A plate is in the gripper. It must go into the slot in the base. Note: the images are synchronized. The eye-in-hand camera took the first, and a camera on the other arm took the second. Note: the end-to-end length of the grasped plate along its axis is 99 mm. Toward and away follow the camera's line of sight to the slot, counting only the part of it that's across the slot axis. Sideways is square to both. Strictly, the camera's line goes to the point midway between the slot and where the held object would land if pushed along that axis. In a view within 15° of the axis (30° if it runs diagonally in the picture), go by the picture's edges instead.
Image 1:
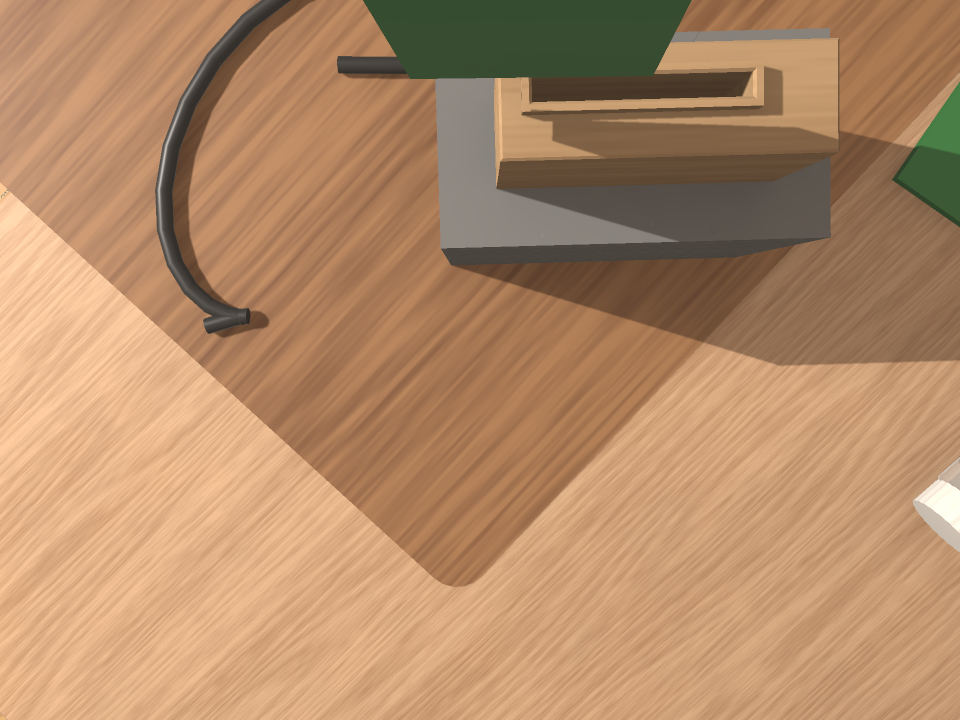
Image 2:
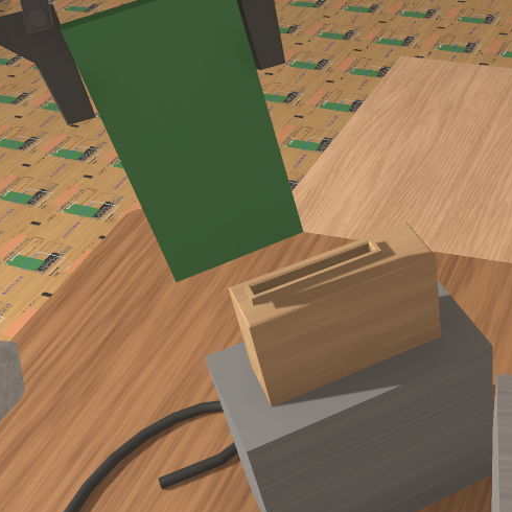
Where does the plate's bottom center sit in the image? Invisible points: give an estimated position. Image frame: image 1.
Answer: (530, 65)
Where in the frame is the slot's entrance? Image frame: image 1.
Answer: (643, 86)
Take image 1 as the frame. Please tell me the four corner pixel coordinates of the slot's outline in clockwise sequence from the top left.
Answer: (531, 76), (753, 70), (754, 95), (532, 101)
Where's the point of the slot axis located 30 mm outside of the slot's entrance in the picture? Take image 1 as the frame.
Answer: (672, 46)
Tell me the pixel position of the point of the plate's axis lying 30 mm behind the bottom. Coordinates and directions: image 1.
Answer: (528, 19)
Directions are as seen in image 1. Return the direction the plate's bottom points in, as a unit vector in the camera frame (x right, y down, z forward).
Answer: [0.06, -0.08, 1.00]
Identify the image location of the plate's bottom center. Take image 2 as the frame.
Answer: (239, 253)
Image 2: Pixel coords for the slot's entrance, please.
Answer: (313, 266)
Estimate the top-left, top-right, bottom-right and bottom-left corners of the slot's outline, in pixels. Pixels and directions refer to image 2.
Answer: (250, 285), (368, 241), (374, 249), (255, 293)
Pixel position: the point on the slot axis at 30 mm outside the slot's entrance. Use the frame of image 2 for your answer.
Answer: (301, 205)
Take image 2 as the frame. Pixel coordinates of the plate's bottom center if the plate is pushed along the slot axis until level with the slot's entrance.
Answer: (249, 290)
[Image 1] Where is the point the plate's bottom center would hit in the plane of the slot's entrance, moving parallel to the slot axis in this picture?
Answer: (525, 88)
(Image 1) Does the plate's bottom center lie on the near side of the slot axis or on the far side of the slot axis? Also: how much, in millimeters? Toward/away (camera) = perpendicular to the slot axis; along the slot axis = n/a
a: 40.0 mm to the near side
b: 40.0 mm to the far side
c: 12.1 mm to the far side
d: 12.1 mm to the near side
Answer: d
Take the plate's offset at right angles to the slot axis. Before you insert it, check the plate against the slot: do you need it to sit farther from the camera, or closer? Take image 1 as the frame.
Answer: Farther
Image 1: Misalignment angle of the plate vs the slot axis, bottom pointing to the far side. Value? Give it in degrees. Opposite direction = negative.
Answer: 3
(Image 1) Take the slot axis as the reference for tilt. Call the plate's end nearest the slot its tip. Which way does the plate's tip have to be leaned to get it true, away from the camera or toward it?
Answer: Toward
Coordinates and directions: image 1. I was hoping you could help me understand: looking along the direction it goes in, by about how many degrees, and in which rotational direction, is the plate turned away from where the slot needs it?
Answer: 2° clockwise
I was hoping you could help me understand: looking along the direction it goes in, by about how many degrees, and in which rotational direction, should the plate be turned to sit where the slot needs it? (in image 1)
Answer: 2° counterclockwise
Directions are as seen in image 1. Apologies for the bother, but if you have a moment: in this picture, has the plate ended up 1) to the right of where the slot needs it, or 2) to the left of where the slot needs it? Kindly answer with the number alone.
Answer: 2
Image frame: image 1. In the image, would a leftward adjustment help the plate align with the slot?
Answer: No
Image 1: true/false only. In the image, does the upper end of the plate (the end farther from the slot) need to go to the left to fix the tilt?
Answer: false
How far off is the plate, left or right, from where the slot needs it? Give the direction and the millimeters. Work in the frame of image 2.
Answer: 26.1 mm left
